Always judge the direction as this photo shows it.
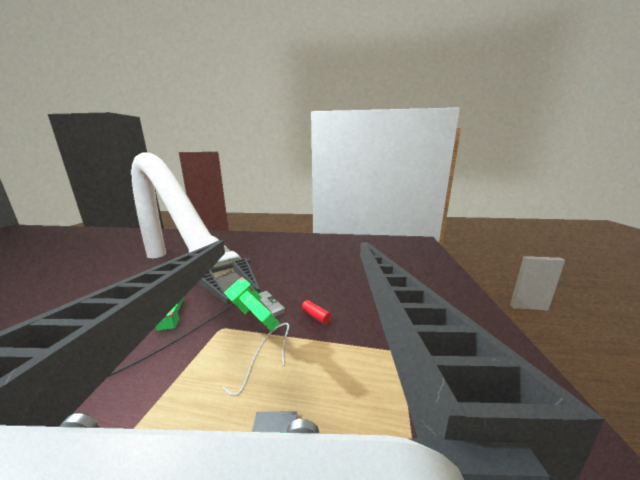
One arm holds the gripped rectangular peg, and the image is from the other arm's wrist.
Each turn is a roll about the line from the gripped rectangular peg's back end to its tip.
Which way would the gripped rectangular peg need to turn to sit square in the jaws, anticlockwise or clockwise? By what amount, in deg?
Clockwise, 29 degrees

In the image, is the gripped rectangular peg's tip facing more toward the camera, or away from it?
Toward

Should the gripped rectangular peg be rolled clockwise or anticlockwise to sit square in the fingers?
Clockwise
